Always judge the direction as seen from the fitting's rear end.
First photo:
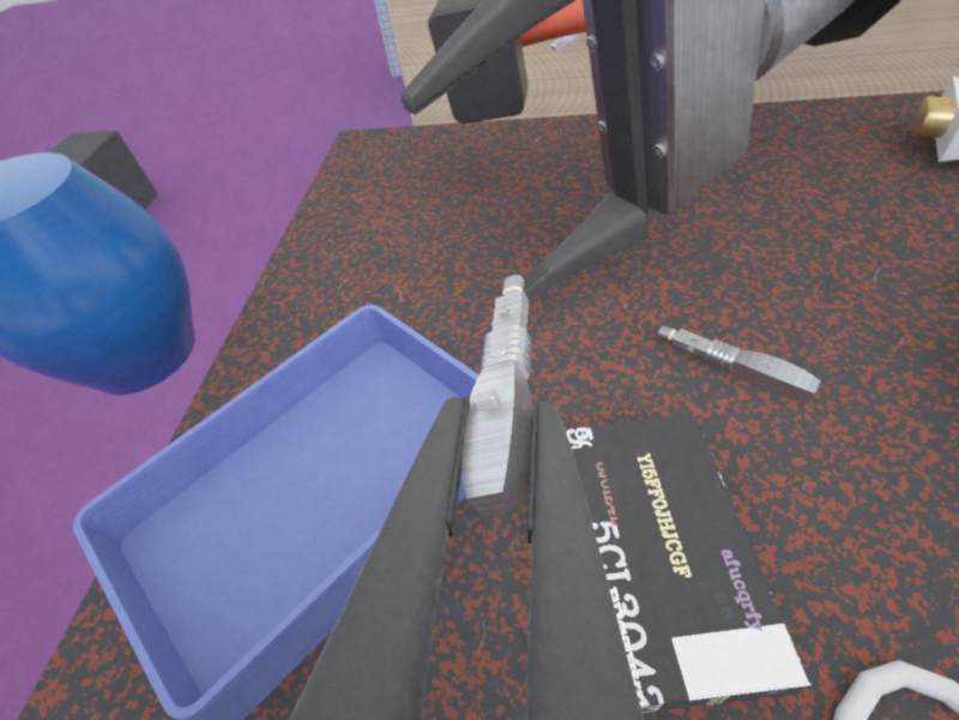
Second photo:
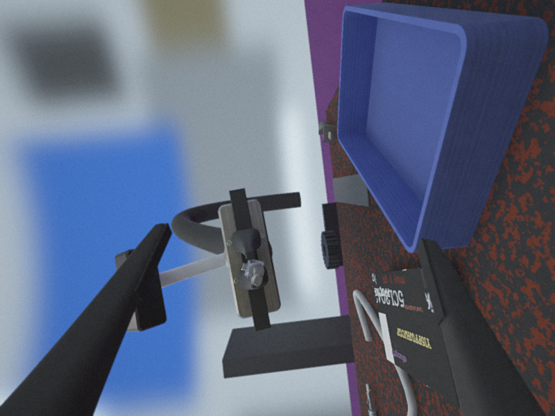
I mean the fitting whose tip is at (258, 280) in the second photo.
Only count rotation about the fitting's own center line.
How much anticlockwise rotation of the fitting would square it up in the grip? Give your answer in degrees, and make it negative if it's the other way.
-26.1
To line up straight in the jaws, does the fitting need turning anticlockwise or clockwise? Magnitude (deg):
26.1 degrees clockwise
